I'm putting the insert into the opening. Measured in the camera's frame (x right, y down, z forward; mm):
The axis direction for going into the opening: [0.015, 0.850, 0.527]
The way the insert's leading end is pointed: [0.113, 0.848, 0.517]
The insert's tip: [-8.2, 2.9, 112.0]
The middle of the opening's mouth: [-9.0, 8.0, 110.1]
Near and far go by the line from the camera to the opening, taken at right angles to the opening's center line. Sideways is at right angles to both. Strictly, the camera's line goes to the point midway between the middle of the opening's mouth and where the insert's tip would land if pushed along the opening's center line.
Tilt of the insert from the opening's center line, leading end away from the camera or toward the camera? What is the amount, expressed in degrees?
toward, 1°
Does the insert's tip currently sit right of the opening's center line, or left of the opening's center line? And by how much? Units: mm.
right, 1.3 mm
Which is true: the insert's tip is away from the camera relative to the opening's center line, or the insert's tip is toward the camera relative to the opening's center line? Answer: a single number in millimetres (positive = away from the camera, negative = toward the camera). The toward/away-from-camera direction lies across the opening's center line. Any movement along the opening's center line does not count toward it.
4.2
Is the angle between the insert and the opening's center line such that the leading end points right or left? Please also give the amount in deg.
right, 6°
